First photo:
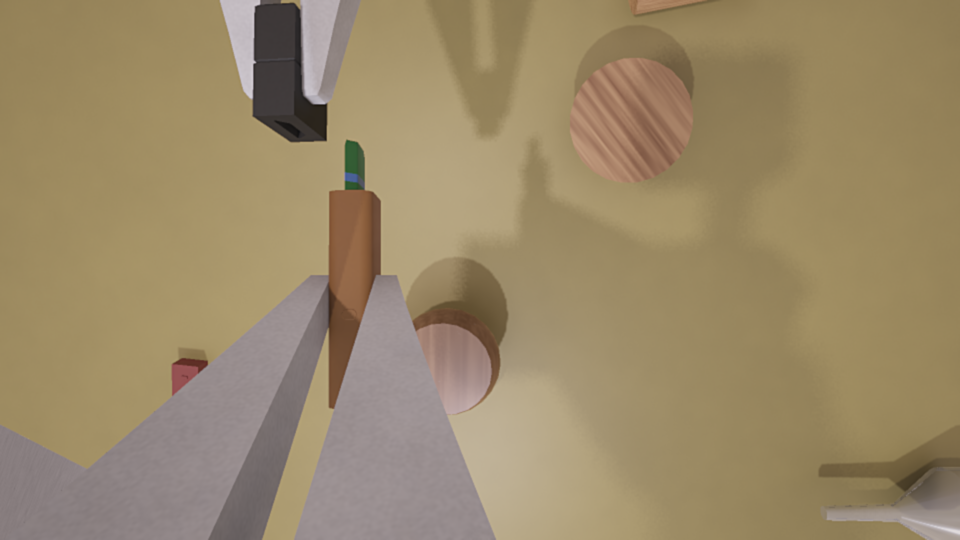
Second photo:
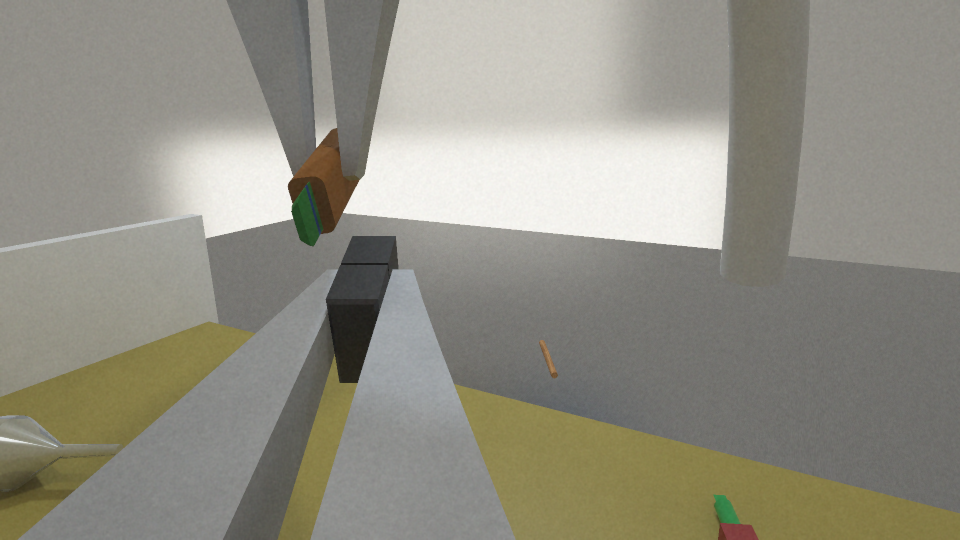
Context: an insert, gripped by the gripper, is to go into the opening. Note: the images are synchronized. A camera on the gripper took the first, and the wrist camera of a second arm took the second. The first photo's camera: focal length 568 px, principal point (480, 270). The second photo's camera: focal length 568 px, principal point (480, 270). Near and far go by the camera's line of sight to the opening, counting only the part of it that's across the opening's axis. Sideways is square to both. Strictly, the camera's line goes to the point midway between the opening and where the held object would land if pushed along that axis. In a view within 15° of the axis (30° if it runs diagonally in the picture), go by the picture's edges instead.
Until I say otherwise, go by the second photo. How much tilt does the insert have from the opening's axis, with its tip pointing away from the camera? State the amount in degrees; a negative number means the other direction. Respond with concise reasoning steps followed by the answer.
Tip at (299, 225)
30 mm back along its center line: (331, 176)
If it were straight, that would be at (331, 174)
The difference has a component of 1.8 px away from the camera
At about 3.48 px/mm, that's 1.8 / 3.48 = 0.5 mm
Its back end leans asin(0.5 / 30) = 1° that way, so its tip points towards the camera
Answer: -1

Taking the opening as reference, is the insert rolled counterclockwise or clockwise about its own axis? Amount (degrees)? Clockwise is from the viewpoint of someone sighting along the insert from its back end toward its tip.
clockwise, 7°

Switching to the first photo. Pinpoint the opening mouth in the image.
(292, 129)

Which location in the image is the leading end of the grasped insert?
(356, 146)

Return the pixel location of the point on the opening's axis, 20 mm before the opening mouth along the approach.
(290, 219)

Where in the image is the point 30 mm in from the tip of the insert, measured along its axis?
(356, 295)

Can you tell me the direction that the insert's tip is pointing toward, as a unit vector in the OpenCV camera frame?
[-0.01, -1.00, 0.05]

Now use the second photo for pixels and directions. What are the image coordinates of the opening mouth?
(378, 274)

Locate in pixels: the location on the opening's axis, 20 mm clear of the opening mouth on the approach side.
(391, 232)

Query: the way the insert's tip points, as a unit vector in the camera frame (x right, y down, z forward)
[0.00, 0.49, -0.87]

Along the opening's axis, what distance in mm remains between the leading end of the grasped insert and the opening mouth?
6.8 mm

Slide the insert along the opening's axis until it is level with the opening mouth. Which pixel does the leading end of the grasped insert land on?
(290, 239)

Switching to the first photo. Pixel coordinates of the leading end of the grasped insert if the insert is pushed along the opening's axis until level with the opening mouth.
(356, 113)
